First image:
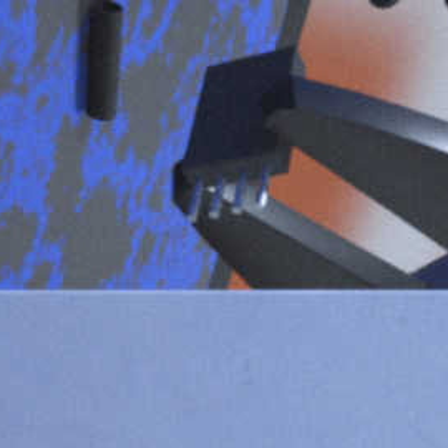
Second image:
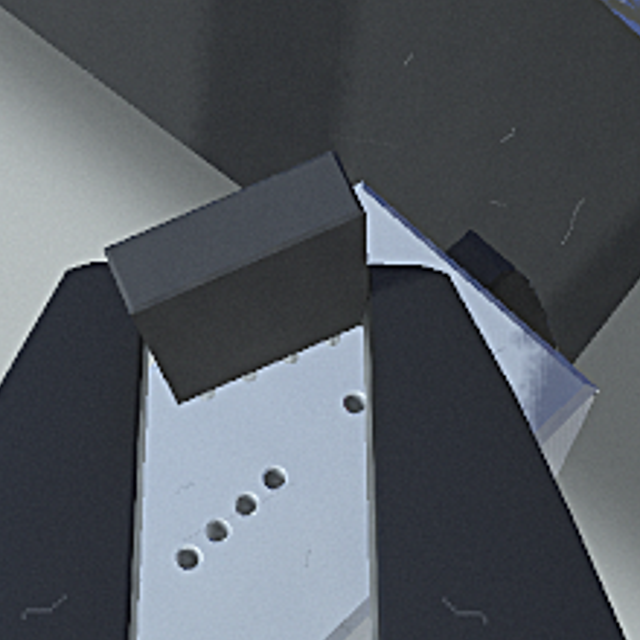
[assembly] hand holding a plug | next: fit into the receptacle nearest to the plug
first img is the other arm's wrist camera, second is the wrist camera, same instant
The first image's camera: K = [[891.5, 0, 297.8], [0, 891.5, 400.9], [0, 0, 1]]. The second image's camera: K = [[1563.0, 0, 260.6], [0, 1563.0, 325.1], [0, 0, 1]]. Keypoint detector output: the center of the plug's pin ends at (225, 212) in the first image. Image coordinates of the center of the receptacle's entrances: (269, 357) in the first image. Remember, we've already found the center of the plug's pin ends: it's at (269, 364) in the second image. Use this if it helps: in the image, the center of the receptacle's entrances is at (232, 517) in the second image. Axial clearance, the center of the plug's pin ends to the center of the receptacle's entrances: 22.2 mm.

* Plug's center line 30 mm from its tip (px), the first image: (256, 66)
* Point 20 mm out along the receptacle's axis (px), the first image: (271, 232)
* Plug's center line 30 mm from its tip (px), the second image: (233, 229)
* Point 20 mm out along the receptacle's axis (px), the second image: (222, 442)
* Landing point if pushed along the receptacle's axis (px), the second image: (273, 458)
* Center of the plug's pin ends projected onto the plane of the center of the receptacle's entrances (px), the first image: (218, 351)

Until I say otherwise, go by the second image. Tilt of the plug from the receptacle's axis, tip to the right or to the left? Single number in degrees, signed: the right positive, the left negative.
4

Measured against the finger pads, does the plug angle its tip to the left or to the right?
Right

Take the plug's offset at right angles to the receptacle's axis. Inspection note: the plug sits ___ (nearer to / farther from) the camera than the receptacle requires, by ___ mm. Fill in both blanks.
Farther from, 5.2 mm

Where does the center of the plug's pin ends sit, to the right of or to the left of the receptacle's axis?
Right

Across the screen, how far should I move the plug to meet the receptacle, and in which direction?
4.1 mm to the left

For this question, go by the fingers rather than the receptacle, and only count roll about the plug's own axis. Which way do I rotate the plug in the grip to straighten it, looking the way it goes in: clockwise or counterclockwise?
clockwise

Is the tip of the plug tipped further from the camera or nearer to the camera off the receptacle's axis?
Further

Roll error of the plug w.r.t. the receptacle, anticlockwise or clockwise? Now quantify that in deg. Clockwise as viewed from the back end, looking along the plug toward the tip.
Clockwise, 21°
